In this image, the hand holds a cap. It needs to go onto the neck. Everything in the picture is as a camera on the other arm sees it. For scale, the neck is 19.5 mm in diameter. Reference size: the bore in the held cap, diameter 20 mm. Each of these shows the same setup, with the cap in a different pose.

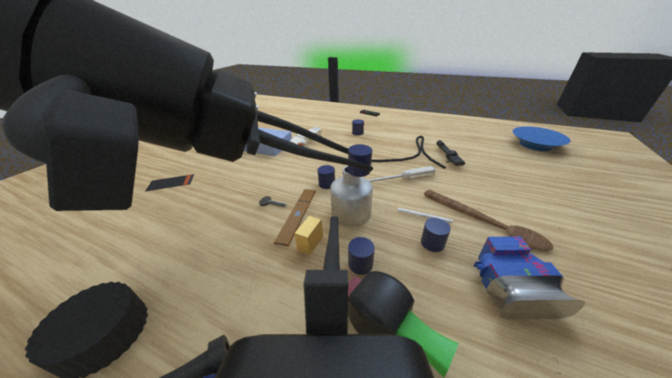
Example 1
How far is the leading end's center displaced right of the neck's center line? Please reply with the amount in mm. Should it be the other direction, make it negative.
8.0
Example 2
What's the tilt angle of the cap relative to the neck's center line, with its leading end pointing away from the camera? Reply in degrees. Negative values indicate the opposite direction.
1
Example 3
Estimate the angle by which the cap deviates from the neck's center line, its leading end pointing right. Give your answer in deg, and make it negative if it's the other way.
-2
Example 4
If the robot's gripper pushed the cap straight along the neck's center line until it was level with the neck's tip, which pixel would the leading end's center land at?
(359, 171)
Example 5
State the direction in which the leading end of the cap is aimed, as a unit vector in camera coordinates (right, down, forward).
[0.00, 0.80, 0.60]
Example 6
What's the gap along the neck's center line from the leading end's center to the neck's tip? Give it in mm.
0.6 mm

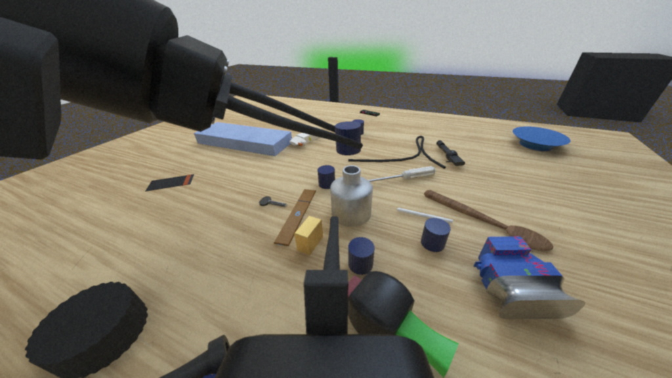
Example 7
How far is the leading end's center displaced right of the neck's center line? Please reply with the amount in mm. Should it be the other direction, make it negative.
-3.2
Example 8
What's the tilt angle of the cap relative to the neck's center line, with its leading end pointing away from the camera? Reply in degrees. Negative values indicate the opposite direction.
-3
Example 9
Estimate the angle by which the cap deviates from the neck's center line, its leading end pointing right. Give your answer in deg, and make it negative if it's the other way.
1
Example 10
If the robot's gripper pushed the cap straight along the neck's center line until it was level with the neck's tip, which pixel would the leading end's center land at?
(348, 174)
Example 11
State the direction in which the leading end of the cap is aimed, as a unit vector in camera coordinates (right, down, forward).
[0.05, 0.85, 0.53]
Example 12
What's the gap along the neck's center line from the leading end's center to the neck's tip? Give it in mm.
27.9 mm

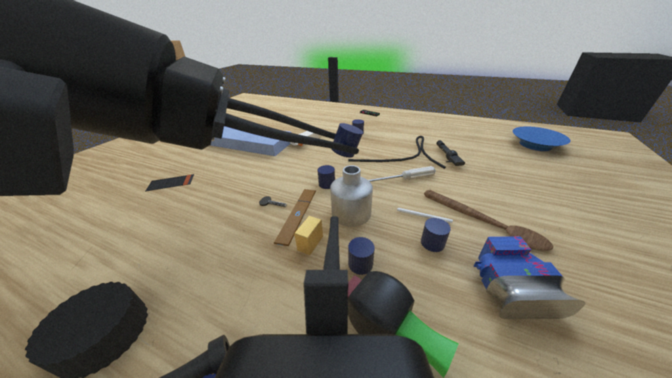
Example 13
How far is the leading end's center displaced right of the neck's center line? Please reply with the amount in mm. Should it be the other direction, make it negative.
-9.3
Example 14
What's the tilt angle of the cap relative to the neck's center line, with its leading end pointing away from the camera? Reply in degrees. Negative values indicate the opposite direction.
-6
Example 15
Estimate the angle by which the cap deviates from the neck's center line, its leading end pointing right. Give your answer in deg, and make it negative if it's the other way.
-20
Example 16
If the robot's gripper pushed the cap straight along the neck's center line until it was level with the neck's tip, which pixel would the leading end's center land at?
(342, 173)
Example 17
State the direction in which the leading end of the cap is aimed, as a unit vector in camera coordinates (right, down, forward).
[-0.32, 0.82, 0.48]
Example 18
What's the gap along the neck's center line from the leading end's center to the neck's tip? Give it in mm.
25.0 mm

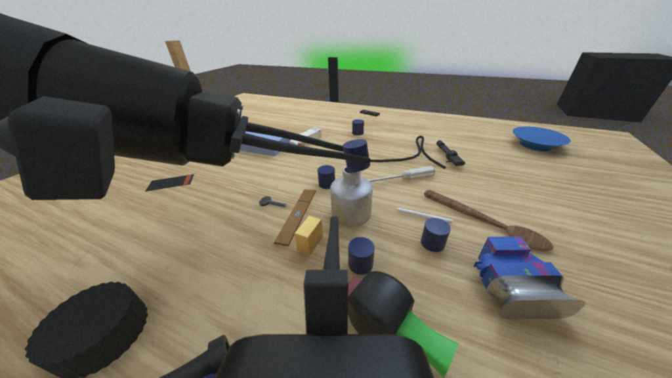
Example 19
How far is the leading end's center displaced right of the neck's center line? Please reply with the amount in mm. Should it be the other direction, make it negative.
7.4
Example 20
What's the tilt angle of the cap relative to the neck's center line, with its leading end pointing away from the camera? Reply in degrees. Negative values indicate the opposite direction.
-6
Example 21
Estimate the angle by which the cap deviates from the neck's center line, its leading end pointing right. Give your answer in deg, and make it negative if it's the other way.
10
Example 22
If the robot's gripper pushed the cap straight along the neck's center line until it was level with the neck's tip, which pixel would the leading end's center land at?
(358, 173)
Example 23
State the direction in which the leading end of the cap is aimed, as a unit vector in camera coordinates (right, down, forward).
[0.20, 0.85, 0.48]
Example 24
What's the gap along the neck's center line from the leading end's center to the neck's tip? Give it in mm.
8.2 mm

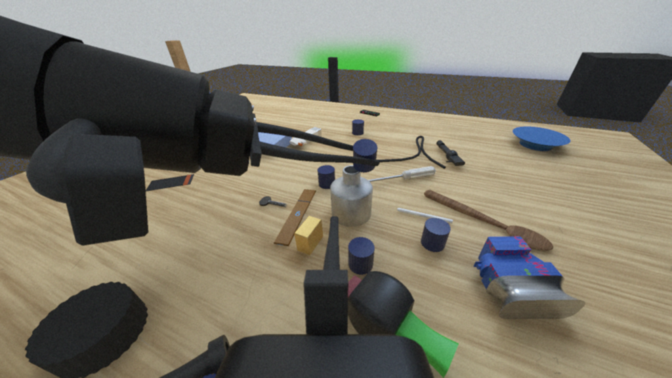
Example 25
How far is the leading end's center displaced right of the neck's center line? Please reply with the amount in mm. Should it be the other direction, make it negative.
13.5
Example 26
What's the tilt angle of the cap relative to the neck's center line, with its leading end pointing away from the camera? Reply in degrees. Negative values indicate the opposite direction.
18
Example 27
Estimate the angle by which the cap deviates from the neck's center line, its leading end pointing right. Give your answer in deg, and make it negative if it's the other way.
0
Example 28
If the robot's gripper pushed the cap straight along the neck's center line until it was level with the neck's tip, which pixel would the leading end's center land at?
(364, 168)
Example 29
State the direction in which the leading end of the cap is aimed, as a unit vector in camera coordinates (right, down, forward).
[0.05, 0.60, 0.80]
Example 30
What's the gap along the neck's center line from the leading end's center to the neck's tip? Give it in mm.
5.3 mm

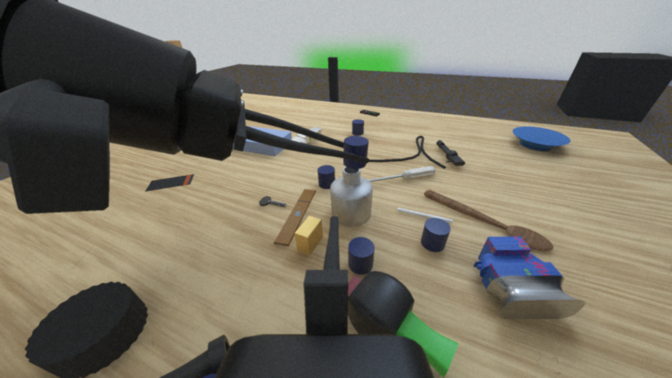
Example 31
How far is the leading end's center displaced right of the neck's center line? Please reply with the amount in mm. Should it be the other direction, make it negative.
3.3
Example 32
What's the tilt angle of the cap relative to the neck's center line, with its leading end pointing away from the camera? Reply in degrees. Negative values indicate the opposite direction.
-1
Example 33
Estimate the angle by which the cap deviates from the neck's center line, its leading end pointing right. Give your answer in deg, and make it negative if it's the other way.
-3
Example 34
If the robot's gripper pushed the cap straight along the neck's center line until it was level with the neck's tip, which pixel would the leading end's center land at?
(354, 172)
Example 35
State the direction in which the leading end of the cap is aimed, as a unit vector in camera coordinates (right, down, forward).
[-0.02, 0.82, 0.57]
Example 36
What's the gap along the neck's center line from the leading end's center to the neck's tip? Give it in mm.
10.8 mm

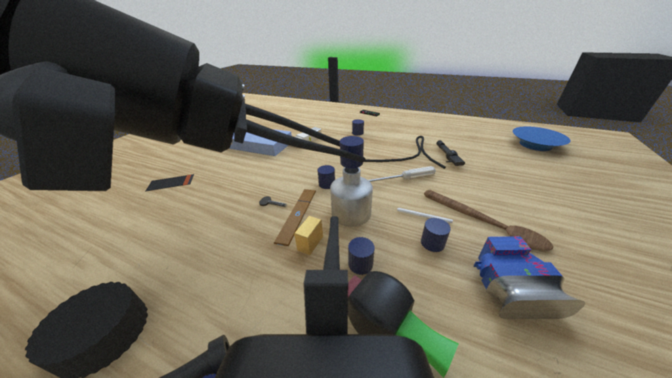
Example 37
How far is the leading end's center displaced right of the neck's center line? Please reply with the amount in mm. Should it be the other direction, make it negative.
0.0
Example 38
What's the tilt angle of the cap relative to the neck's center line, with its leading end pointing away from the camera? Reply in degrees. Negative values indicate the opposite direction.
0
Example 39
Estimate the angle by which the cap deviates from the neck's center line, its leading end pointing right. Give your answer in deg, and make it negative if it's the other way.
0
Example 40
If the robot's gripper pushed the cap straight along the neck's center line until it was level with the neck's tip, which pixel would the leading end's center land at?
(351, 169)
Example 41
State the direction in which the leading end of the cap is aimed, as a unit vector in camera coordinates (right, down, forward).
[0.03, 0.81, 0.58]
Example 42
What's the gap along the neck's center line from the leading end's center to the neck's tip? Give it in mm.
8.5 mm

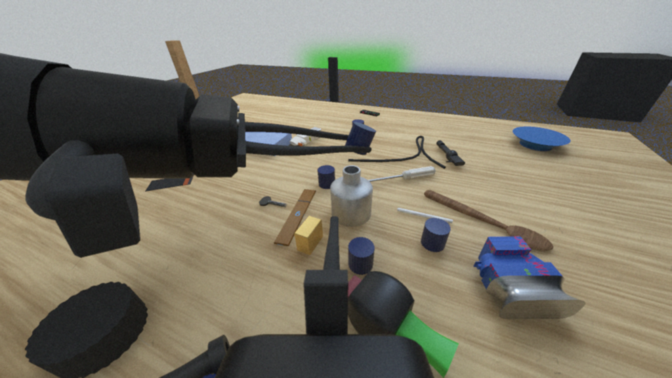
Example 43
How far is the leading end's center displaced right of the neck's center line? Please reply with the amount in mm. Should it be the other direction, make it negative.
3.9
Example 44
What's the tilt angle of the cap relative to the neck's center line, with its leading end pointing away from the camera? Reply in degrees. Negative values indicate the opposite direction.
-10
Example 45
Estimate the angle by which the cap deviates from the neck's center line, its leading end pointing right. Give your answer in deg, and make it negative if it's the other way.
-21
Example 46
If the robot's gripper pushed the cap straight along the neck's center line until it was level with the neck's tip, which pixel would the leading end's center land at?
(355, 168)
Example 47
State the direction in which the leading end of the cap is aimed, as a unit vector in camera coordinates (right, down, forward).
[-0.34, 0.84, 0.42]
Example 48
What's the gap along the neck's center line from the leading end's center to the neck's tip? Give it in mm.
22.5 mm
